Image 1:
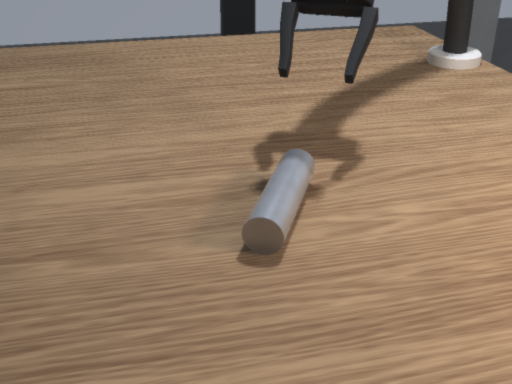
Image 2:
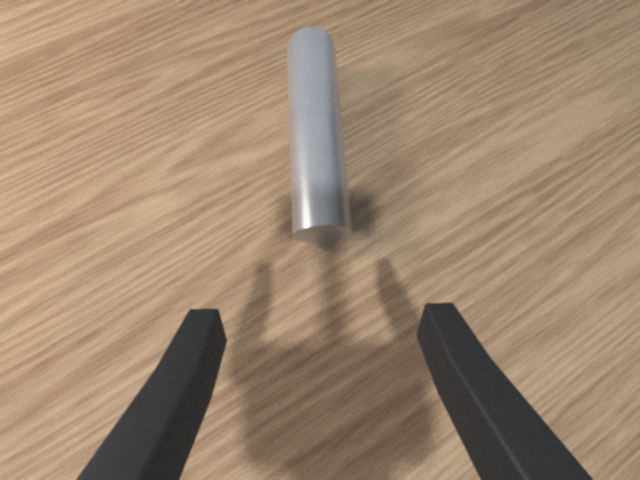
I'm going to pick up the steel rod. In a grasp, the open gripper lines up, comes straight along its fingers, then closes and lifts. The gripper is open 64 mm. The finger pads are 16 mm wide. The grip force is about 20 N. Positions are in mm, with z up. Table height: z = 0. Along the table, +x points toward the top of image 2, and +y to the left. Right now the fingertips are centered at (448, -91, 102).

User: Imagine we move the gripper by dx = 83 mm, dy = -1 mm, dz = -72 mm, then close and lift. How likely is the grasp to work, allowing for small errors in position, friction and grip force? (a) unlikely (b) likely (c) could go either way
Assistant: a

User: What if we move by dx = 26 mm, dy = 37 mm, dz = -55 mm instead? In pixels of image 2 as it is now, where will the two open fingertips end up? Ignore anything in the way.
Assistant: (188, 275) and (310, 272)

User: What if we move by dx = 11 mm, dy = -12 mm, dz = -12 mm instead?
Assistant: (268, 296) and (437, 292)

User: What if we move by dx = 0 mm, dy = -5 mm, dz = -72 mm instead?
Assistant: (269, 326) and (384, 323)

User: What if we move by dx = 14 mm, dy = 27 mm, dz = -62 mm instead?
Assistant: (208, 299) and (328, 296)

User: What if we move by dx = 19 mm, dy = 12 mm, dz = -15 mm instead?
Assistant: (208, 274) and (372, 270)

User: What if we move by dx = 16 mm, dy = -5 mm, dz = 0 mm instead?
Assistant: (243, 277) and (430, 273)

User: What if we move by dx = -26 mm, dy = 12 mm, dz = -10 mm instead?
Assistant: (187, 408) and (380, 402)

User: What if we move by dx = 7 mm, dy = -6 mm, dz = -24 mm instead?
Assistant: (256, 308) and (411, 304)
